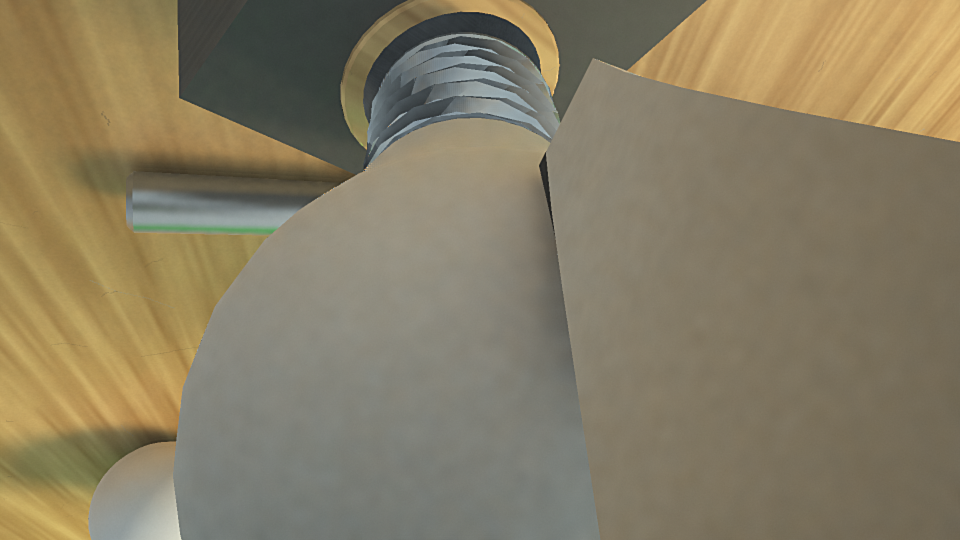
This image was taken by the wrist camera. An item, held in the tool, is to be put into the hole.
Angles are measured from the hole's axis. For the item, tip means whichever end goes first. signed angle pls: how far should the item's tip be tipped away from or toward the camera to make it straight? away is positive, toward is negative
-19°

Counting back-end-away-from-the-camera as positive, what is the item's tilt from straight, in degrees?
-19 degrees

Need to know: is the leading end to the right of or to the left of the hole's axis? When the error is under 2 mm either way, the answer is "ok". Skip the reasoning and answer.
ok

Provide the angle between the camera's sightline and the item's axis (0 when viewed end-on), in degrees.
27

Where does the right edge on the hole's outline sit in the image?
(539, 60)

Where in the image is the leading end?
(463, 118)

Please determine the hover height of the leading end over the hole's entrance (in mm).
5

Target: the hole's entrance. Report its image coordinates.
(454, 93)

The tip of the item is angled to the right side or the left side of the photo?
It is angled to the right side.

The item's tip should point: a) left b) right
a

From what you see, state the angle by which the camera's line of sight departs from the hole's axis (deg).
42

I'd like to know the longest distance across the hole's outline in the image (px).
183

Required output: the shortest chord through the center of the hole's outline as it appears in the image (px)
140

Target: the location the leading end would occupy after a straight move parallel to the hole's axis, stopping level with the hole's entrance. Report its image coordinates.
(455, 94)

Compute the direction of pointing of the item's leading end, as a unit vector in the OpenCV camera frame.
[-0.05, -0.63, 0.77]

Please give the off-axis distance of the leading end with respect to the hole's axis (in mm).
0
